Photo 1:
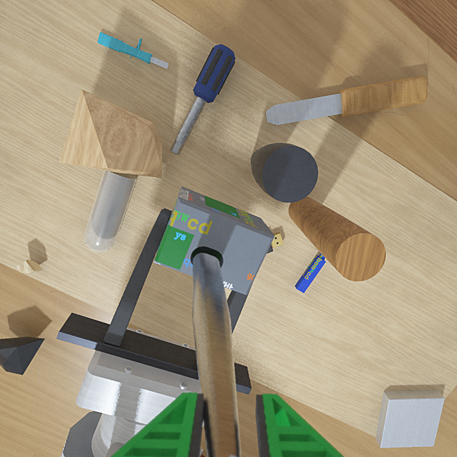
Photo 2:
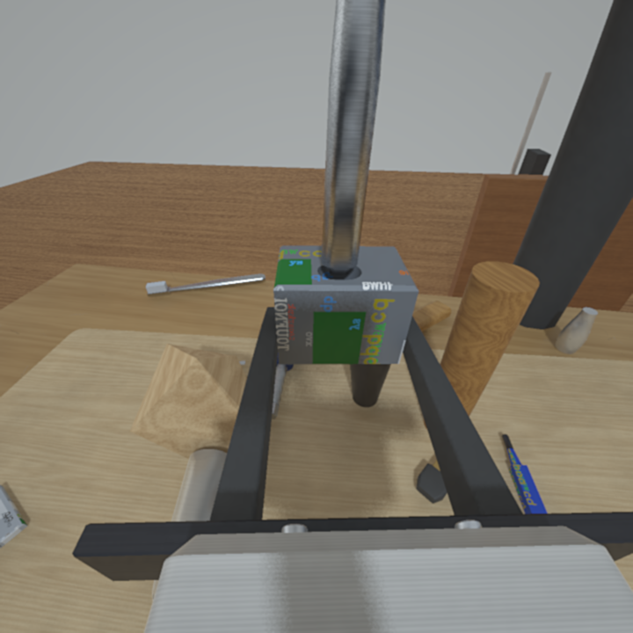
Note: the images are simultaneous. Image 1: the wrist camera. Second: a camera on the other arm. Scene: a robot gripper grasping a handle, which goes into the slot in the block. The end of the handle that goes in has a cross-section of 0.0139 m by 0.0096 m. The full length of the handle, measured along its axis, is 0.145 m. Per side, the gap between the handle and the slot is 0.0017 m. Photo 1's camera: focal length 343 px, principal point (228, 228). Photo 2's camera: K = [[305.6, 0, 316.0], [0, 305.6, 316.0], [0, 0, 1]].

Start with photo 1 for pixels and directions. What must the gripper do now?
It's lined up and straight, so slide it straight in.
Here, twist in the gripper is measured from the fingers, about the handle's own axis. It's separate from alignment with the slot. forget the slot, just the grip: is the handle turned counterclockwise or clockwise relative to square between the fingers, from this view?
clockwise
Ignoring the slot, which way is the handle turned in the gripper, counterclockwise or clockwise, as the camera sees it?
It's turned clockwise in the gripper.
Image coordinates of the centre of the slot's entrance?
(206, 259)
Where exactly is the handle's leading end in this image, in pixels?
(205, 260)
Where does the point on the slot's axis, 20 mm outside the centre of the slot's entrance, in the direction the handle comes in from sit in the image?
(208, 275)
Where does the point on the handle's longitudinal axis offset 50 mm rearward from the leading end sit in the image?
(210, 308)
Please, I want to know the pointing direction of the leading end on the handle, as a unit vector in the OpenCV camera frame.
[-0.10, -0.27, 0.96]
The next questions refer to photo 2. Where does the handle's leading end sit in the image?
(338, 271)
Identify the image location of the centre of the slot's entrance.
(339, 271)
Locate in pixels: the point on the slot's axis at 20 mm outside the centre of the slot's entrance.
(343, 220)
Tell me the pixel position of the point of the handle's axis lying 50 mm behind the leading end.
(351, 118)
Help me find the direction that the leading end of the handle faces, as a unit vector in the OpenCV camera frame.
[-0.03, 0.79, 0.61]
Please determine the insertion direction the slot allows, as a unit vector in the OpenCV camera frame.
[-0.02, 0.79, 0.61]
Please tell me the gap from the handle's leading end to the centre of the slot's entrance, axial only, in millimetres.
0.2 mm
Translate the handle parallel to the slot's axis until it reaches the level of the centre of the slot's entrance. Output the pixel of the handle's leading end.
(338, 271)
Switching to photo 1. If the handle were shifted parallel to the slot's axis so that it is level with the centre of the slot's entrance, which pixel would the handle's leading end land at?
(205, 260)
